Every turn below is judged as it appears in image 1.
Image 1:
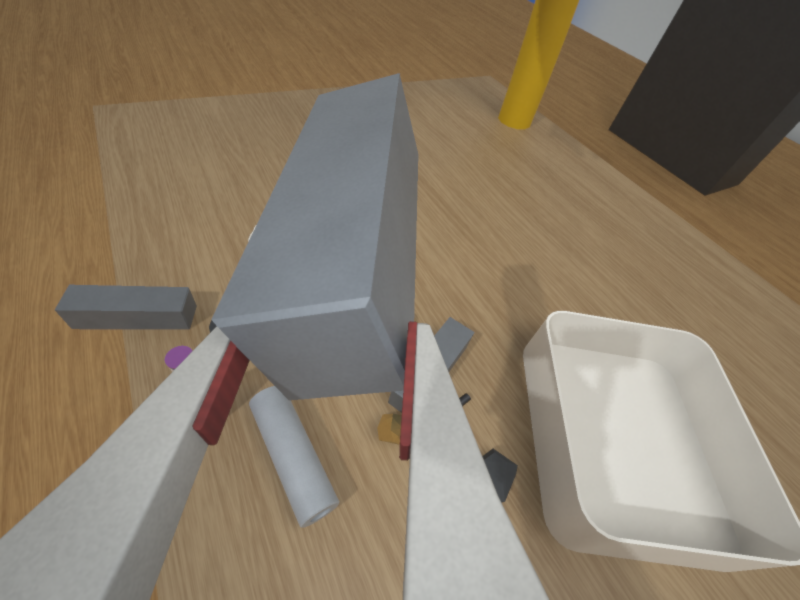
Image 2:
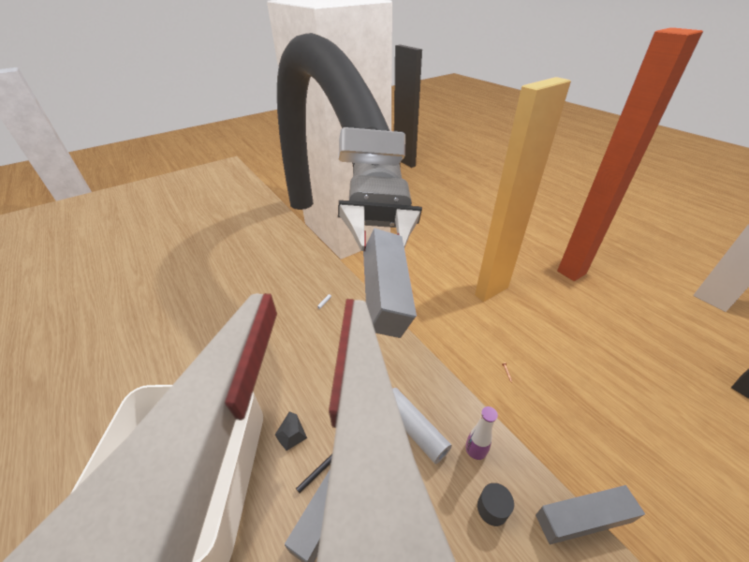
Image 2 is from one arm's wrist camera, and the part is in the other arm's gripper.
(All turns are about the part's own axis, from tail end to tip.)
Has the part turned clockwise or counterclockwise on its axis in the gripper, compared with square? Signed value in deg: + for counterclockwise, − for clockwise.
15.3
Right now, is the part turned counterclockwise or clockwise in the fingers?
counterclockwise
